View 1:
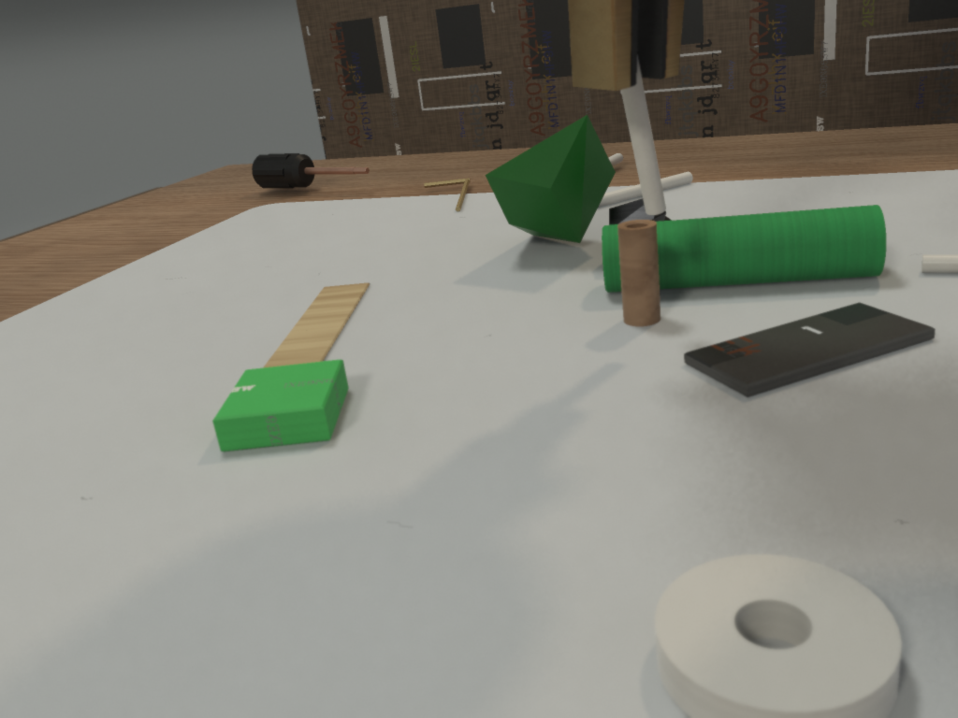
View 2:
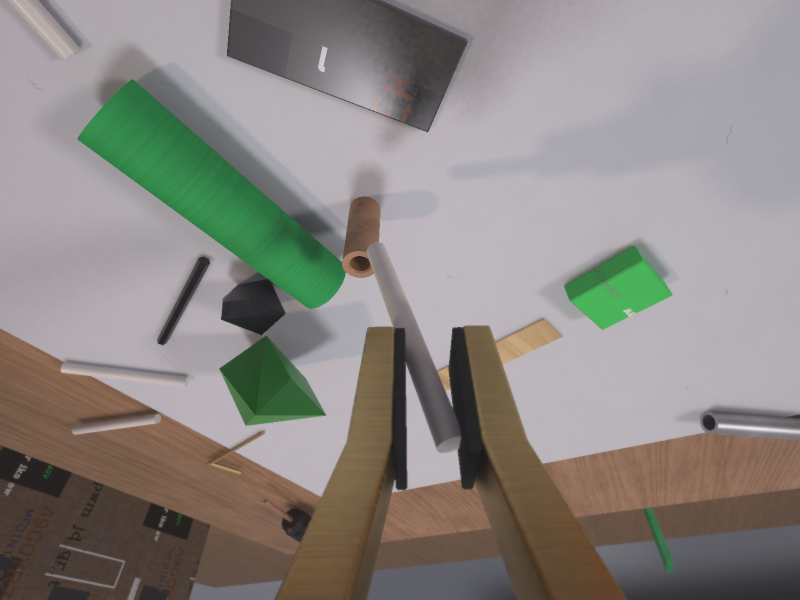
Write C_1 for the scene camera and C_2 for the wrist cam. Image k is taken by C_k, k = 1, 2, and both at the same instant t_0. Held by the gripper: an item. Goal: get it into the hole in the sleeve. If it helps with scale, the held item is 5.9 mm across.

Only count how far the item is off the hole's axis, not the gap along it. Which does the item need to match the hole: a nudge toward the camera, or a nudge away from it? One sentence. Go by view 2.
It needs a nudge away from the camera.

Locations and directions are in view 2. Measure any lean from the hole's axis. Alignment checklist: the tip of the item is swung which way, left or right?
left

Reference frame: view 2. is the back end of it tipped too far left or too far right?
right

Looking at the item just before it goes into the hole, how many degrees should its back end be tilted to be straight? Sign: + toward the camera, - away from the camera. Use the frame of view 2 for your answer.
-4°

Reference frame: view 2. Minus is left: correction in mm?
-4.7 mm

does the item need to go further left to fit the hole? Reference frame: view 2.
yes
